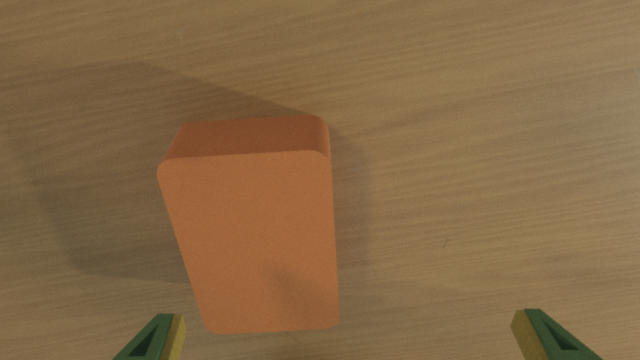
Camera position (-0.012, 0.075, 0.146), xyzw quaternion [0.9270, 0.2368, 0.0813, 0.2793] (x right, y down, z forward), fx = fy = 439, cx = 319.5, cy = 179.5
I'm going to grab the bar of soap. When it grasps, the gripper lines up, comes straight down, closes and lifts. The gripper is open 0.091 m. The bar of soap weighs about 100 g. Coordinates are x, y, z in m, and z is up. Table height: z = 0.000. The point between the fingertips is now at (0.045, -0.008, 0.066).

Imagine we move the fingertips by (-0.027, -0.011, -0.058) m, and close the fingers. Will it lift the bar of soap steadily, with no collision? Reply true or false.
true

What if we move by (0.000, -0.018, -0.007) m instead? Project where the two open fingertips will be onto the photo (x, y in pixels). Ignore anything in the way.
(170, 337) and (463, 332)

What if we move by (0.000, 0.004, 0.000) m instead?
(190, 313) and (522, 308)
